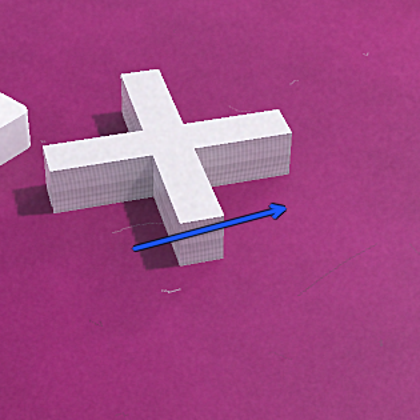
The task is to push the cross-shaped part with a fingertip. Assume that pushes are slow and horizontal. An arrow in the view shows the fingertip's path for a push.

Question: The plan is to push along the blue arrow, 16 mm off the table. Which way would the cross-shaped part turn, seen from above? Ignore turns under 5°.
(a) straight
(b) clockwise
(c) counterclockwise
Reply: c

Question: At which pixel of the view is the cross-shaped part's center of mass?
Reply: (168, 160)

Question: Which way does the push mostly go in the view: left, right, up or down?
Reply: right

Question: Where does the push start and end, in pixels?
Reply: From (134, 248) to (283, 208)
